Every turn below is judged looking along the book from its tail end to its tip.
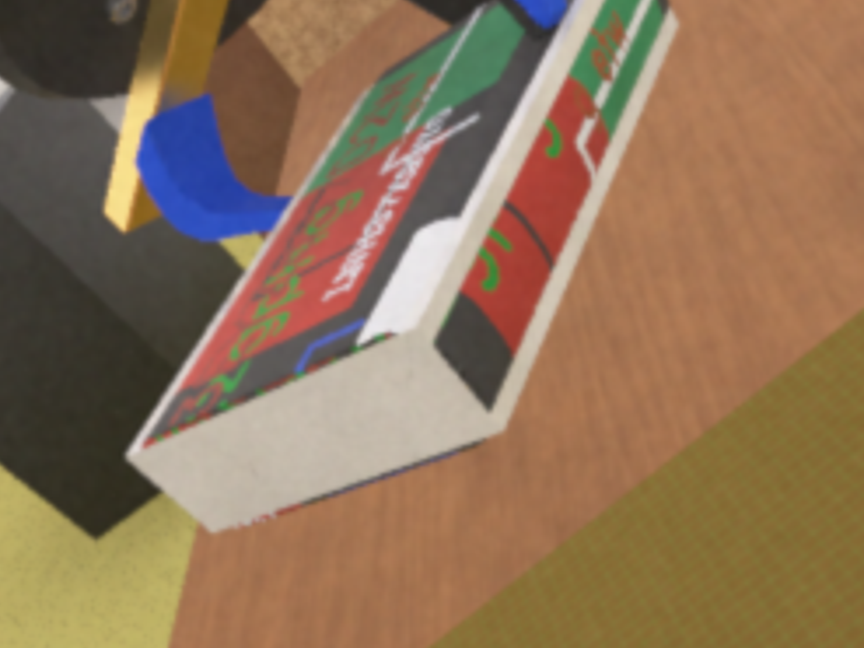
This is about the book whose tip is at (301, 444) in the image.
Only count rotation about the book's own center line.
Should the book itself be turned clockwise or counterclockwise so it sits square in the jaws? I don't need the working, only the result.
clockwise
